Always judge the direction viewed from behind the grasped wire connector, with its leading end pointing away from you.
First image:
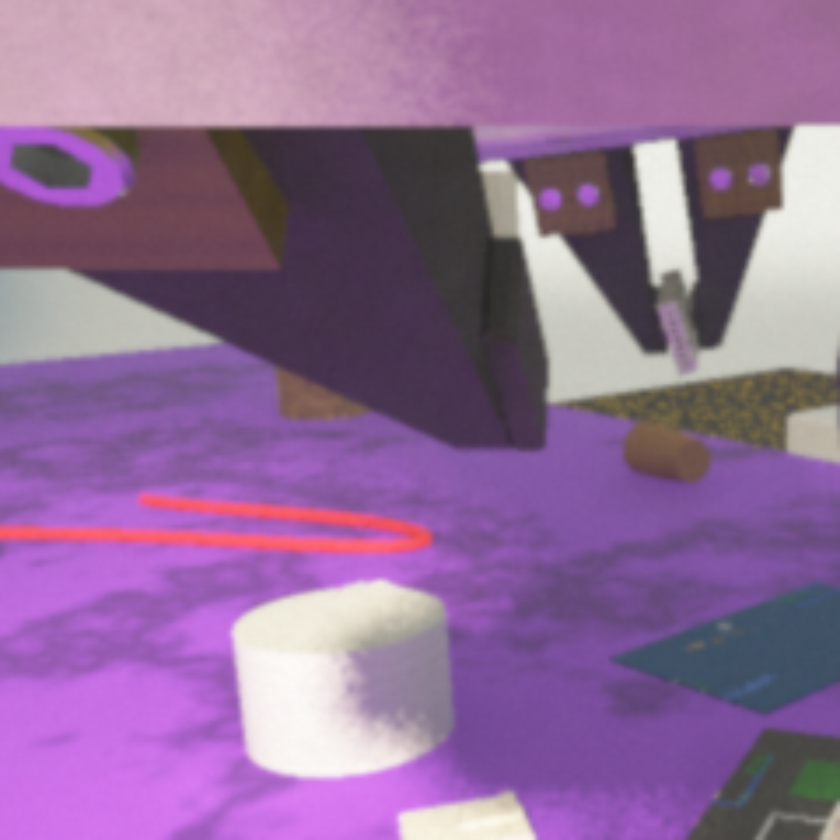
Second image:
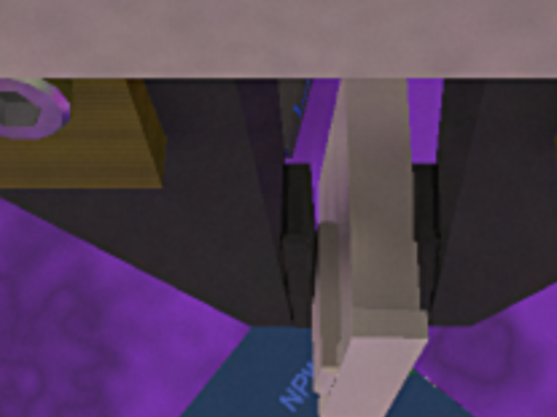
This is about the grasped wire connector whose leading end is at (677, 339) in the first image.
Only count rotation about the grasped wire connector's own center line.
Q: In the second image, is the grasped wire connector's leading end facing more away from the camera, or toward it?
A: Away
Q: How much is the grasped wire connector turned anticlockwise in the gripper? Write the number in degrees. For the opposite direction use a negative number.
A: -9
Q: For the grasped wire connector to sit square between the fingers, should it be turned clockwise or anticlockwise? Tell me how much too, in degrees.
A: 9° anticlockwise
